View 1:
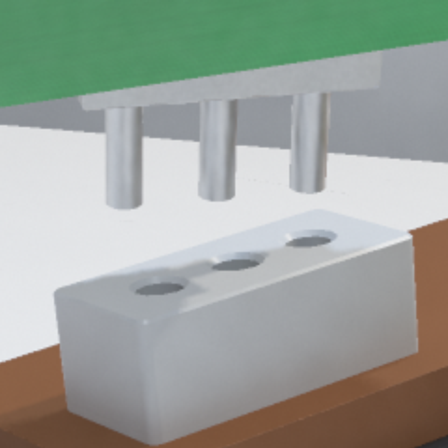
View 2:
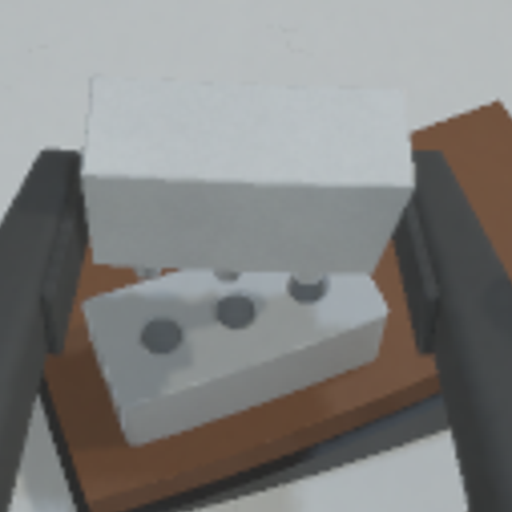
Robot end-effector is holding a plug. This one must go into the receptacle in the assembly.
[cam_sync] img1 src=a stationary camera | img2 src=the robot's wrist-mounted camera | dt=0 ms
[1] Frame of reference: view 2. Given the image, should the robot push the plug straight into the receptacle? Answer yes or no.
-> No. Tilt the plug's back end 4° to the left and 10° away from the viewer, pivoting on its leading end. Turn it 22° anticlockwise, as seen from its back end. Move the plug 0.1 cm to the right and 0.2 cm toward the viewer. Then slide it straight in.
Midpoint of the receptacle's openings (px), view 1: (235, 261)
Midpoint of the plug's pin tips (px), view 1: (216, 194)
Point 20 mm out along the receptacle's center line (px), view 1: (221, 103)
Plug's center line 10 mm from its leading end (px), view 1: (218, 118)
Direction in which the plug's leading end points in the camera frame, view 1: [-0.03, 0.81, 0.59]
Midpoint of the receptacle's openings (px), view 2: (235, 309)
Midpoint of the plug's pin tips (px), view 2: (227, 268)
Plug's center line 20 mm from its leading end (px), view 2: (237, 211)
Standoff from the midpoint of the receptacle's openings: 0.8 cm
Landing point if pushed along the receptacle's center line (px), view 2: (228, 296)
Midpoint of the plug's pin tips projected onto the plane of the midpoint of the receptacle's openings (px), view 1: (222, 257)
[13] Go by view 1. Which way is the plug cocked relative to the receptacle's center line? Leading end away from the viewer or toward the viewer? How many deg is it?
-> 8° away
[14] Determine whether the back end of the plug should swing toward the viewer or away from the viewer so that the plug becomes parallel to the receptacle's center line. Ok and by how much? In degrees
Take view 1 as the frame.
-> 8° away
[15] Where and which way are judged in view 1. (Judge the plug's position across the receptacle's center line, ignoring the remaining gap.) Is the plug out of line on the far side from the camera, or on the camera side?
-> On the far side from the camera, 2 mm.
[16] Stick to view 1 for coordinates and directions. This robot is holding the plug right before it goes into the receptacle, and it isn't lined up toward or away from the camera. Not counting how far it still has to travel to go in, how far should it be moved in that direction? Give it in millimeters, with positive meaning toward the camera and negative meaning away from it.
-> +2 mm
